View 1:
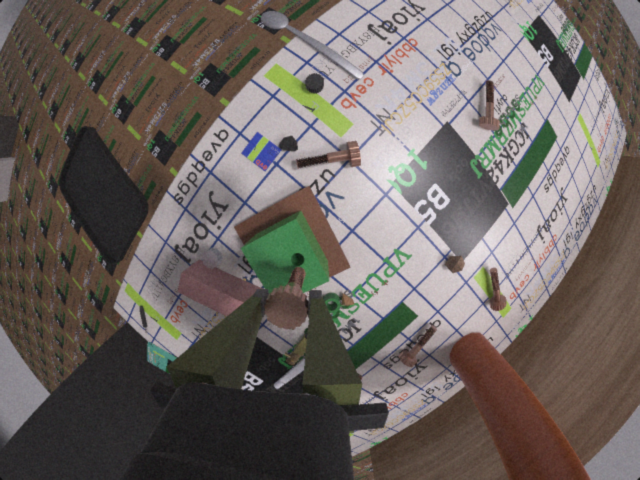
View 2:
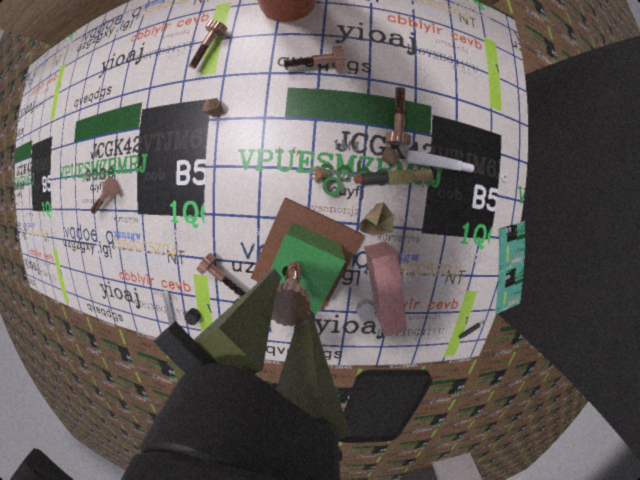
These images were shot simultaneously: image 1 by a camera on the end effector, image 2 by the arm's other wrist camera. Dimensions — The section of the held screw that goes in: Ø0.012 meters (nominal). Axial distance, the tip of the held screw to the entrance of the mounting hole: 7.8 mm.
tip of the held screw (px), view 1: (299,272)
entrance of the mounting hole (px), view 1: (297,259)
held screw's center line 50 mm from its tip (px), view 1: (290,298)
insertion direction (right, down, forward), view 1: [0.00, -0.24, 0.97]
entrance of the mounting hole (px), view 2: (288,272)
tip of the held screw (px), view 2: (294,267)
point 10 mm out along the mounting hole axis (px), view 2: (287,276)
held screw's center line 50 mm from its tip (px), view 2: (290,295)
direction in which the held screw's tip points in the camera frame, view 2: [-0.03, -0.28, 0.96]
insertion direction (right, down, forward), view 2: [0.00, -0.24, 0.97]
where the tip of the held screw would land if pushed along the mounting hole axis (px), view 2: (295,264)
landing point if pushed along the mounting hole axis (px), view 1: (299,269)
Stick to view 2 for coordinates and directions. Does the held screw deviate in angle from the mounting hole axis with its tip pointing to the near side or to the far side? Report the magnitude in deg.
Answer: near side, 2°
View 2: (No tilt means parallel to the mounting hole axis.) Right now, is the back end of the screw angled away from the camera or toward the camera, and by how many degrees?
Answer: Away from the camera, 2 degrees
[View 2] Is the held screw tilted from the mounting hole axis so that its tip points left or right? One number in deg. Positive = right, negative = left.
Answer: -2
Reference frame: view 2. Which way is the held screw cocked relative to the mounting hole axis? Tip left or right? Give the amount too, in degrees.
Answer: left, 2°
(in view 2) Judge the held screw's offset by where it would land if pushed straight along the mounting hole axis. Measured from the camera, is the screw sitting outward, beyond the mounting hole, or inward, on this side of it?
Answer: Inward
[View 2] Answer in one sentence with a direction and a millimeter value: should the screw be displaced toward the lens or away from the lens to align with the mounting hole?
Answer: It should be displaced 9.1 mm away from the lens.
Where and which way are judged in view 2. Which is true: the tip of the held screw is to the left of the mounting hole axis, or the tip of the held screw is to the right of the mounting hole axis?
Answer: right
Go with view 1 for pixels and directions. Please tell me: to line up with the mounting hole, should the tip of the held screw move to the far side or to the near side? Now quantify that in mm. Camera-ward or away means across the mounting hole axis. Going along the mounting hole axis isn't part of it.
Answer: near side, 9.1 mm
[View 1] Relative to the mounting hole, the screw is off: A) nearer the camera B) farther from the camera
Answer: B
